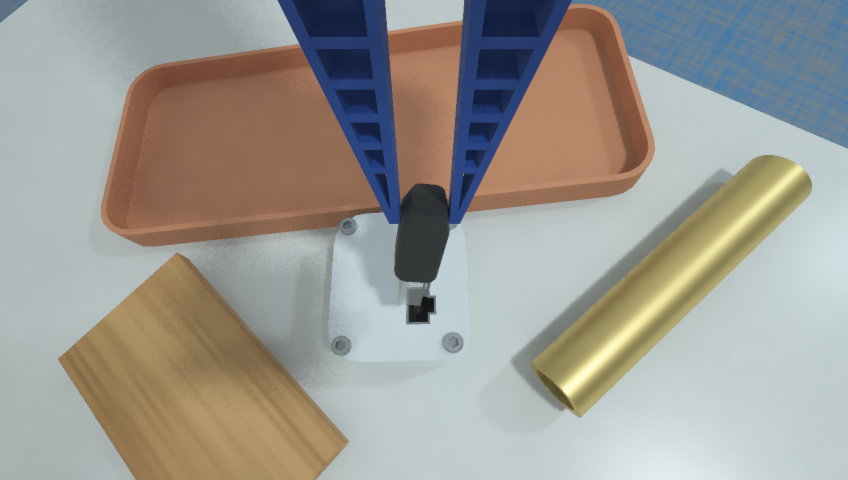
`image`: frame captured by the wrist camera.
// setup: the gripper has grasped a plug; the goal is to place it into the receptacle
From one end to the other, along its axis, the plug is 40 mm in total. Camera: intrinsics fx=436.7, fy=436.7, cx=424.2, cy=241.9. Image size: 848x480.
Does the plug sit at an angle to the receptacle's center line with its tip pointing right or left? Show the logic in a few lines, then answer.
Tip at (409, 289)
30 mm back along its center line: (422, 226)
If it were straight, that would be at (392, 257)
The difference has a component of 29.1 px right
At about 3.93 px/mm, that's 29.1 / 3.93 = 7.4 mm
Its top leans asin(7.4 / 30) = 14° that way, so its tip points left
=> Left
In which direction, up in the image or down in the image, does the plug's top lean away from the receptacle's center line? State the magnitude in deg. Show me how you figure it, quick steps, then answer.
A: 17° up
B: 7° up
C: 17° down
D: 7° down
Tip at (409, 289)
30 mm back along its center line: (422, 226)
If it were straight, that would be at (392, 257)
The difference has a component of 32.5 px up in the image
At about 3.69 px/mm, that's 32.5 / 3.69 = 8.8 mm
Its top leans asin(8.8 / 30) = 17° that way, so its tip points down in the image
=> A
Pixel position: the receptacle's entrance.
(418, 305)
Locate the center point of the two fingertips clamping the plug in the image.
(424, 215)
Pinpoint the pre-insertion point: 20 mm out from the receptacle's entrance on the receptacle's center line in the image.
(410, 290)
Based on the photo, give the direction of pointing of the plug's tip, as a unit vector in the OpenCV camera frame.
[-0.14, 0.62, 0.77]
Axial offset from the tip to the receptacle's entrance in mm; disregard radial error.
Can't tell exactly from nearly end-on: about 11 to 28 mm. A look from the side would settle it.
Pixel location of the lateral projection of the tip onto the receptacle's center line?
(409, 289)
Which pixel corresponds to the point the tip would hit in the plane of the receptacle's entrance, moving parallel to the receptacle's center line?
(418, 305)
